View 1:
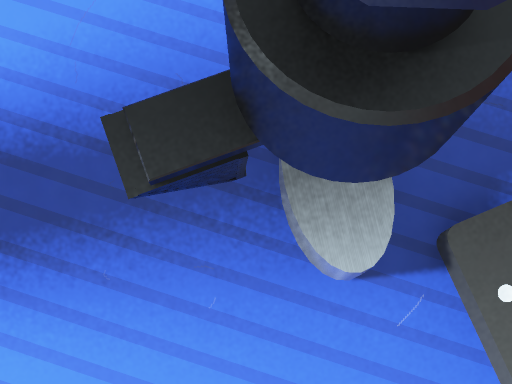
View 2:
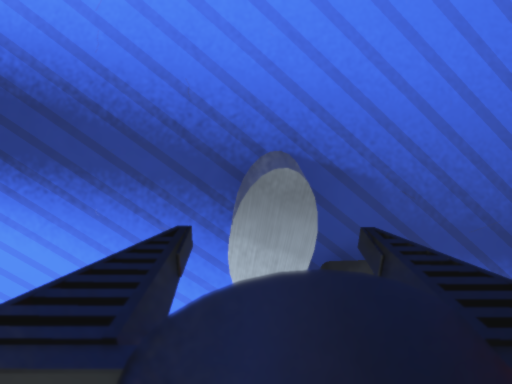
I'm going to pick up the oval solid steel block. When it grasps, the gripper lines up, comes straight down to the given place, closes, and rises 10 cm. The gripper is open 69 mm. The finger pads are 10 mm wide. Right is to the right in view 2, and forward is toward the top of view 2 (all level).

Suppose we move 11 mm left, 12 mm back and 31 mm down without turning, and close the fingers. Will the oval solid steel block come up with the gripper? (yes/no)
yes
